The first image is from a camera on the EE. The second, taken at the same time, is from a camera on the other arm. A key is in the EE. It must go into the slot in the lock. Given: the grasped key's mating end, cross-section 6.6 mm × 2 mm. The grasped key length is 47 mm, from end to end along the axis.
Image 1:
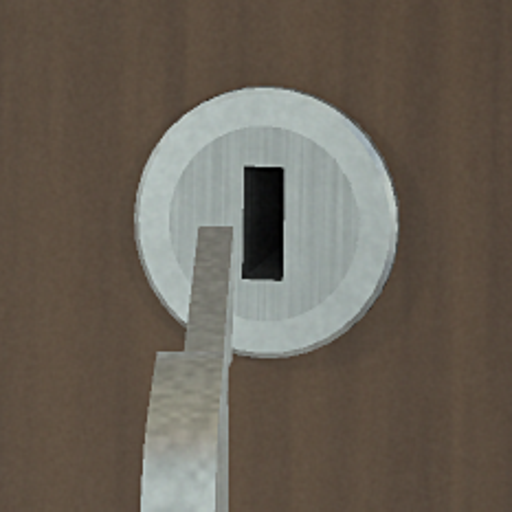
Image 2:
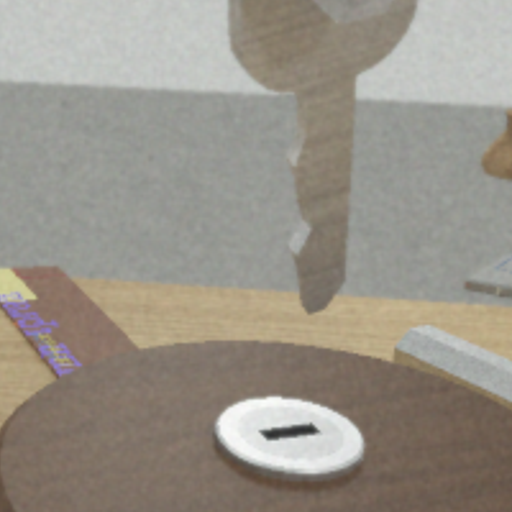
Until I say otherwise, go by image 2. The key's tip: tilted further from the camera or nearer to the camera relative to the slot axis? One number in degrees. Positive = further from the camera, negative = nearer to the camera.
15
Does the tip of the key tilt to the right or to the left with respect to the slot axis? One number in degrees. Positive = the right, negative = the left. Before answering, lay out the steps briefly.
Tip at (312, 307)
30 mm back along its center line: (322, 59)
If it were straight, that would be at (361, 30)
The difference has a component of 32.5 px to the left
At about 10.27 px/mm, that's 32.5 / 10.27 = 3.2 mm
Its back end leans asin(3.2 / 30) = 6° that way, so its tip points to the right
Final answer: 6
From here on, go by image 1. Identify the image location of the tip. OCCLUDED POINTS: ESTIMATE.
(218, 261)
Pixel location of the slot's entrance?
(263, 223)
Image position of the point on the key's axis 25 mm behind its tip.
(199, 458)
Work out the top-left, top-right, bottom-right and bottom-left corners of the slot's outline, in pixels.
(244, 165), (285, 167), (282, 281), (242, 279)
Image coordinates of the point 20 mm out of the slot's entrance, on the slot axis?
(200, 271)
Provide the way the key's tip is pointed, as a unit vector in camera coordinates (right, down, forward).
[0.00, -0.17, 0.99]
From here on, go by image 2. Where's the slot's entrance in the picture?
(290, 432)
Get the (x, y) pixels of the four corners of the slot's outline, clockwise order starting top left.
(257, 430), (312, 423), (323, 434), (267, 441)
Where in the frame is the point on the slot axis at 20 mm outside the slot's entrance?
(318, 272)
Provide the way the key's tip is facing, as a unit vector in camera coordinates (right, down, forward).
[0.09, 0.67, 0.74]
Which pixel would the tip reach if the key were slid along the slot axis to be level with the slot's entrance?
(290, 433)
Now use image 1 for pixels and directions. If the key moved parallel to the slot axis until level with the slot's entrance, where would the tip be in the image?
(266, 223)
